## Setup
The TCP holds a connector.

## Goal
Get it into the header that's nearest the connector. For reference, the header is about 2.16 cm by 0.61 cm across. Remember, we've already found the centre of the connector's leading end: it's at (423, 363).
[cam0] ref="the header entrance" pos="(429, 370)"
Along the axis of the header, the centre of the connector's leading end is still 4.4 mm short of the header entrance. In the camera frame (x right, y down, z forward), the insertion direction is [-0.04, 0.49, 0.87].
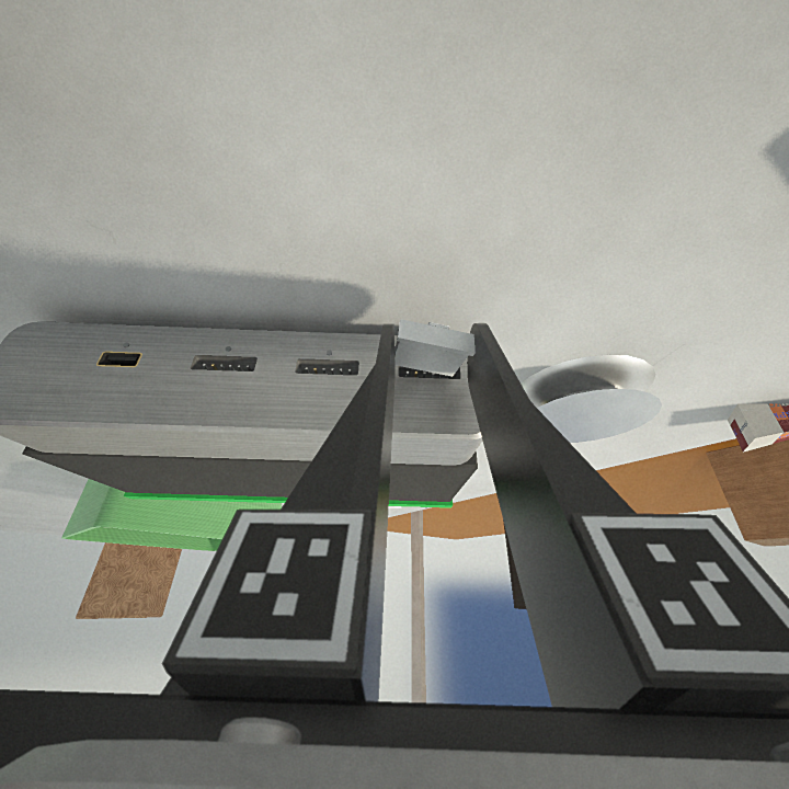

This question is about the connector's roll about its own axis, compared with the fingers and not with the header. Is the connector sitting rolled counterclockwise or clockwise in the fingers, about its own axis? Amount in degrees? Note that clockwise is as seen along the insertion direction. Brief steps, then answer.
Across its leading end, its midline runs from (392, 357) to (453, 369)
Square in the fingers, that would run from (392, 361) to (453, 365)
So it's rolled about 8° clockwise
So: clockwise, 8°

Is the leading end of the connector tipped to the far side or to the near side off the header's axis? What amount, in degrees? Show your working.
Leading end at (423, 363)
10 mm back along its center line: (430, 350)
If it were straight, that would be at (426, 345)
The difference has a component of 3.8 px to the near side
At about 2.59 px/mm, that's 3.8 / 2.59 = 1.5 mm
Its rear end leans asin(1.5 / 10) = 9° that way, so its leading end points to the far side
So: far side, 9°

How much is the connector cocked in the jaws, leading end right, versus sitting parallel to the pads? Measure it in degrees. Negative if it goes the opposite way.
-10

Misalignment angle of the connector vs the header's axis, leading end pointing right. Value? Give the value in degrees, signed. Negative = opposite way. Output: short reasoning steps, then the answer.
Leading end at (423, 363)
10 mm back along its center line: (430, 350)
If it were straight, that would be at (426, 345)
The difference has a component of 4.6 px right
At about 3.24 px/mm, that's 4.6 / 3.24 = 1.4 mm
Its rear end leans asin(1.4 / 10) = 8° that way, so its leading end points left
So: -8

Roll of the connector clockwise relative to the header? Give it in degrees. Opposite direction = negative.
6

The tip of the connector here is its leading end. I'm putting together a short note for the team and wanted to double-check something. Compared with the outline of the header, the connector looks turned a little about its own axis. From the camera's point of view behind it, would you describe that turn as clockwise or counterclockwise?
Clockwise

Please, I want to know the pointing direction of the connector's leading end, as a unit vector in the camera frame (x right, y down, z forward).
[-0.14, 0.32, 0.94]

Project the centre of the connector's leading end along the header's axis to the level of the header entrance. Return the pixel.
(421, 370)

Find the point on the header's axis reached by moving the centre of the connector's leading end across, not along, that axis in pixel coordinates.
(431, 363)
